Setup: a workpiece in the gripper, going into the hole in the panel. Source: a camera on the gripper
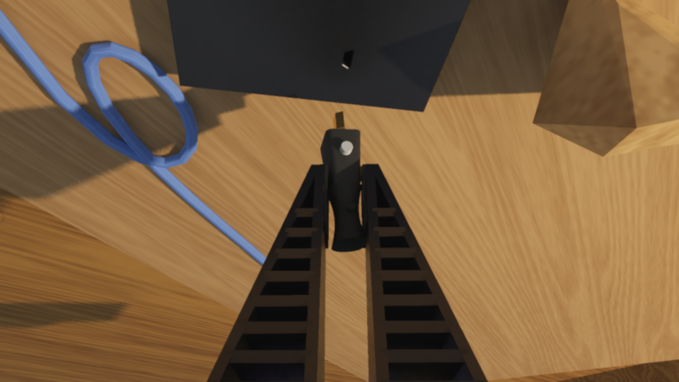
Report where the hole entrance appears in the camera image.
(347, 59)
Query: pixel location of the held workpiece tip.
(337, 116)
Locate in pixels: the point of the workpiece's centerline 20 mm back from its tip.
(343, 180)
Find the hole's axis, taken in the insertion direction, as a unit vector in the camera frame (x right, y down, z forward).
[0.00, -0.83, 0.56]
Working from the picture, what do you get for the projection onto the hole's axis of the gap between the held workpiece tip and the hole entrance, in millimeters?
10.3
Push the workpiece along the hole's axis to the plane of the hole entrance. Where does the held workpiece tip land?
(337, 90)
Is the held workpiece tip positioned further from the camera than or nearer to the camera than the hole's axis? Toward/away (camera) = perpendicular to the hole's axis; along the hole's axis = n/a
Further
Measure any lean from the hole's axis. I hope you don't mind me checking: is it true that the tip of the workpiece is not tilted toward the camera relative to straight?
No
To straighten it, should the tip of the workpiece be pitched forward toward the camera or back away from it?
The tip should be pitched back away from the camera.
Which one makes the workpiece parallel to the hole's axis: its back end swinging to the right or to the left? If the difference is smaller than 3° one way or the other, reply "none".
Left
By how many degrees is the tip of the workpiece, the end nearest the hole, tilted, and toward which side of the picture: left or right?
4.4° to the left
